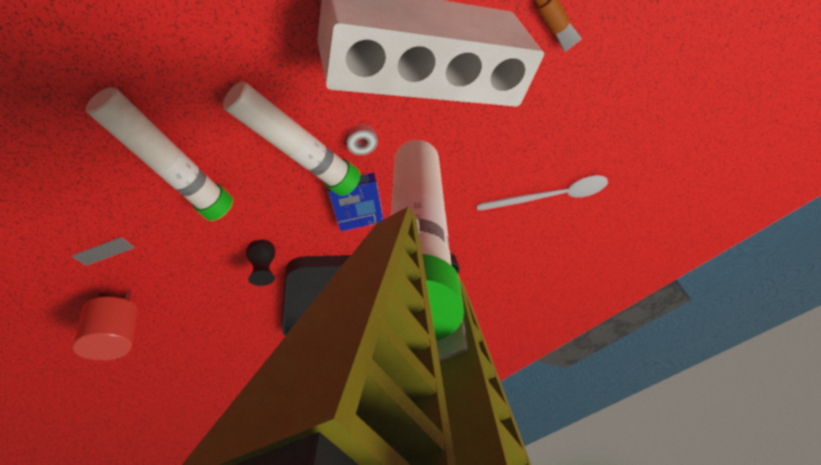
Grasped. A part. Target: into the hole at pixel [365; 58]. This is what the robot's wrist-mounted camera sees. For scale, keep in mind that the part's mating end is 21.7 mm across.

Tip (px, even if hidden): (416, 159)
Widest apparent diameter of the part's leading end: 39 px
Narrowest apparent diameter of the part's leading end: 36 px
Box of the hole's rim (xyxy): [345, 39, 386, 77]
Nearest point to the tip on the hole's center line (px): (388, 132)
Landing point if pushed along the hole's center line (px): (391, 86)

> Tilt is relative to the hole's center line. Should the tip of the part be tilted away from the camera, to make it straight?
No

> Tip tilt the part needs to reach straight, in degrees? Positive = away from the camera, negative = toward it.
-20°

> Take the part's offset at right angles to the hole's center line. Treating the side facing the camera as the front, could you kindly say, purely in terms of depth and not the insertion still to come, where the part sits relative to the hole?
Behind it

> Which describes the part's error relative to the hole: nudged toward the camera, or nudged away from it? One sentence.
It's nudged away from the camera.

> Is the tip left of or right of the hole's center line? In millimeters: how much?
Right, 8.5 mm

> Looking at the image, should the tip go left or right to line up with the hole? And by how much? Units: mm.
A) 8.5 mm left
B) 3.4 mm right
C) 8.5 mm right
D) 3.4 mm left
A
